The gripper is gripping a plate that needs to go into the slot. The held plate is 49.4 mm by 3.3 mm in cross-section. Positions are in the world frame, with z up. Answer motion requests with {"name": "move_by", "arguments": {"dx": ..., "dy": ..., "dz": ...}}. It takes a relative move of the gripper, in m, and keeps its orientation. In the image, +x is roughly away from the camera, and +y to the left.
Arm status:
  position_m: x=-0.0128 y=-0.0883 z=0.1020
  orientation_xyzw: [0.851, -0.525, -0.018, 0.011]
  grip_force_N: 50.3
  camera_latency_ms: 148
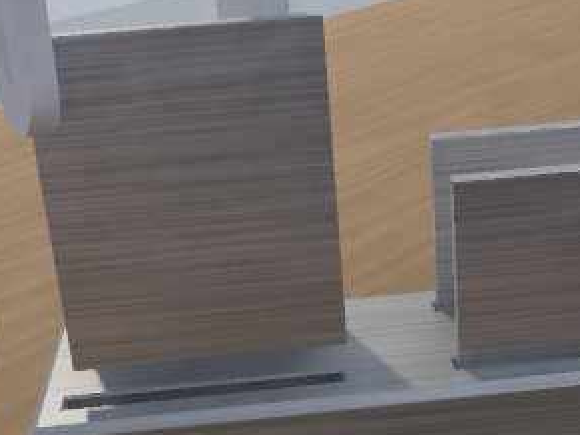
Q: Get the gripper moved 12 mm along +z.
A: {"name": "move_by", "arguments": {"dx": 0.0000, "dy": 0.0000, "dz": 0.0120}}
